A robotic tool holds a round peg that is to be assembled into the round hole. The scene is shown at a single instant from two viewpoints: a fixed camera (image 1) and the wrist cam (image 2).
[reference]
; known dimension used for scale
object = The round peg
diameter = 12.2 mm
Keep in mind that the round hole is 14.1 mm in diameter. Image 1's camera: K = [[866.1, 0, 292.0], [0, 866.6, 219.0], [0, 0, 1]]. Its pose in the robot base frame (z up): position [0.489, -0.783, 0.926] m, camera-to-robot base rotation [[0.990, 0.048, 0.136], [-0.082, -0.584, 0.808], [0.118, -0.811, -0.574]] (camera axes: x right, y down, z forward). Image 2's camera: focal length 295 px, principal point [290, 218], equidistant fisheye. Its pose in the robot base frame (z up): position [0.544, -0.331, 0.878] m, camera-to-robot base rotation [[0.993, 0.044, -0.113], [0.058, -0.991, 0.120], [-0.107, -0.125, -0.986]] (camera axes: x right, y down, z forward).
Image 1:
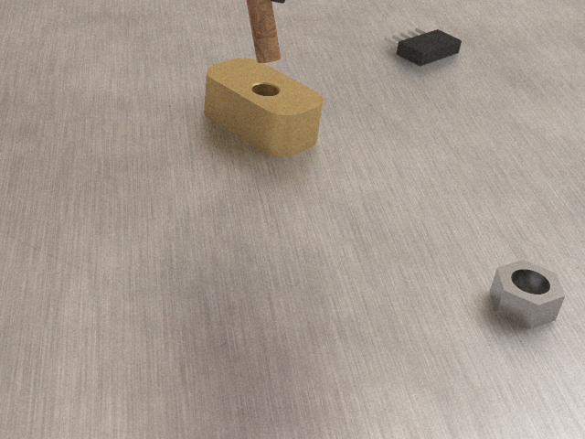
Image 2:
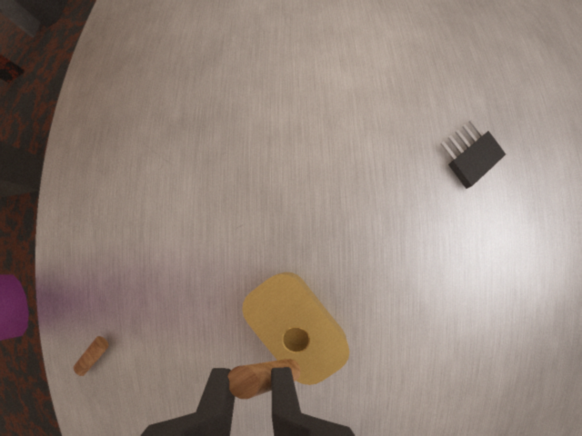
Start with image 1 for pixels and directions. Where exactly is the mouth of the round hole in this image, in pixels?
[265, 89]
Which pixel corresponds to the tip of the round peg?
[269, 59]
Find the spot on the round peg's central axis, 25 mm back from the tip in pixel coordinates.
[260, 9]
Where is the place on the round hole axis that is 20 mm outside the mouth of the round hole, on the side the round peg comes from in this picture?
[269, 53]
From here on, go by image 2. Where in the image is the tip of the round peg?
[288, 370]
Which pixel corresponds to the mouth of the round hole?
[295, 340]
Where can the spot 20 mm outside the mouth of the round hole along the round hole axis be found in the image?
[291, 351]
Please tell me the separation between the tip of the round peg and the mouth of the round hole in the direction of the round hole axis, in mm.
21.2 mm
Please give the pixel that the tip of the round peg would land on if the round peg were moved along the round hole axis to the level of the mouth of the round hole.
[293, 356]
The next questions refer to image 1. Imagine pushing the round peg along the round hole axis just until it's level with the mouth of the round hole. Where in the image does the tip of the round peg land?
[264, 97]
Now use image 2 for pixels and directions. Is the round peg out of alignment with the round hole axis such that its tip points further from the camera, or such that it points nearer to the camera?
Further
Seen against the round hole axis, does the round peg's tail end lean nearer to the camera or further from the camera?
Nearer
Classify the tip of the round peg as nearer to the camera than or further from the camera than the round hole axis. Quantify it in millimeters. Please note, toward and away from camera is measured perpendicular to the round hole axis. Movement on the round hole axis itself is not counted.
Further, 9.8 mm
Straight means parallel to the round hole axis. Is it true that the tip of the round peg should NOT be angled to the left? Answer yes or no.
no
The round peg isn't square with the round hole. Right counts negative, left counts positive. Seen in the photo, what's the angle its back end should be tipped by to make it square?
-17.3°
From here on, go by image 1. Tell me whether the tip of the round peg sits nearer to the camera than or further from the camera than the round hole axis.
Nearer
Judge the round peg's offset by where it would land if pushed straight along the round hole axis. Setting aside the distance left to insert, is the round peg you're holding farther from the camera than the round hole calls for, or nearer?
Nearer
